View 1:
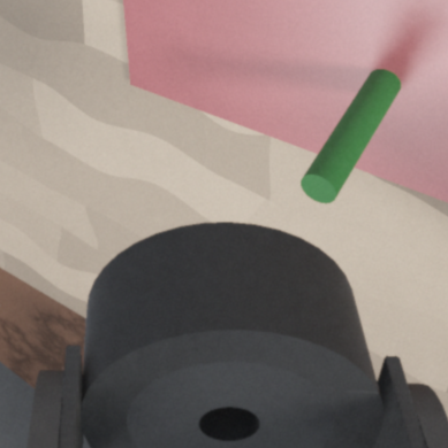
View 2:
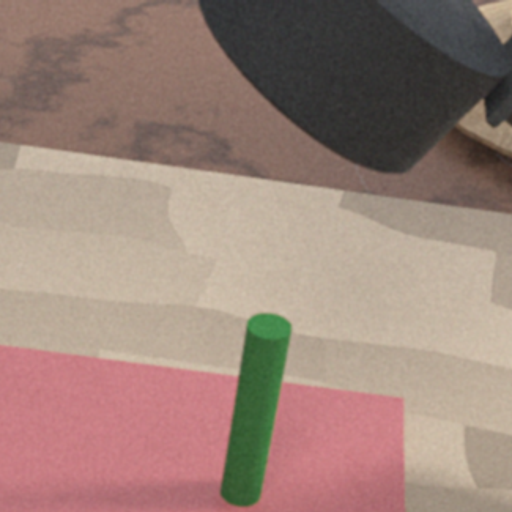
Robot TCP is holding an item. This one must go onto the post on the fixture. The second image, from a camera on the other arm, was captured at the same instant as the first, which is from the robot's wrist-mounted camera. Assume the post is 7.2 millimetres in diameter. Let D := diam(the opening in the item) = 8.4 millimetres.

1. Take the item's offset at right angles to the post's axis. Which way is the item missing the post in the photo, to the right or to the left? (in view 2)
It's missing it to the left.
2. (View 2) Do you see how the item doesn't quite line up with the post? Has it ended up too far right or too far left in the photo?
It's ended up too far left.
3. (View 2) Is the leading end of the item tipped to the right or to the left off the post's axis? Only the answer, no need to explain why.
left
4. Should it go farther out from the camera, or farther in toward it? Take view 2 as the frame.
Farther in toward the camera, 8 mm.
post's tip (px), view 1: (318, 189)
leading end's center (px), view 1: (218, 310)
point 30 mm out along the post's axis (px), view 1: (247, 303)
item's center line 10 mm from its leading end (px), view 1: (223, 366)
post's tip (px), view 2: (269, 325)
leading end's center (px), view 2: (304, 74)
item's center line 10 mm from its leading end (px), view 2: (352, 21)
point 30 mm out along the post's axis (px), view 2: (298, 157)
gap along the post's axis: 39 mm
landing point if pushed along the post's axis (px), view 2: (267, 295)
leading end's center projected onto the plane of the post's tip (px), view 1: (317, 156)
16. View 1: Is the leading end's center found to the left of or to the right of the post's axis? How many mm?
3 mm left
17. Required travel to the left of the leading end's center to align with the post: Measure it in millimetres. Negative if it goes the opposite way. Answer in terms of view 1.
-3
